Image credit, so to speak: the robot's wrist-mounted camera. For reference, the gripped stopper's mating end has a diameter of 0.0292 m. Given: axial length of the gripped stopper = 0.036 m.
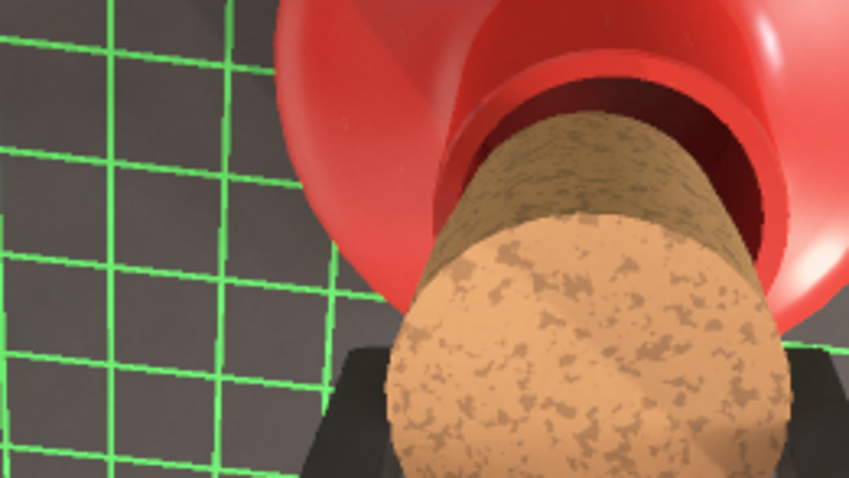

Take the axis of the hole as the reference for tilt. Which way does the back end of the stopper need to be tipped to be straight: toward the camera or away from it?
The back end needs to be tipped away from the camera.
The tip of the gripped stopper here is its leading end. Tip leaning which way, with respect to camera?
Away from the camera.
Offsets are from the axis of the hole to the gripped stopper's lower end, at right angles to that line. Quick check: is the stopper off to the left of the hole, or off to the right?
It's off to the left.
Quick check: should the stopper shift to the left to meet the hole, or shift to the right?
It should shift to the right.
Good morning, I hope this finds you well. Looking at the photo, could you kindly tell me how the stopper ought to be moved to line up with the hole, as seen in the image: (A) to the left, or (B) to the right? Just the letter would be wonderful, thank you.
B
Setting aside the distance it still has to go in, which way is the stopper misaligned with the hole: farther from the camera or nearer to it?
Farther
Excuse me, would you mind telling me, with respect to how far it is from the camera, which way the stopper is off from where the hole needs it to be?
Too far from the camera
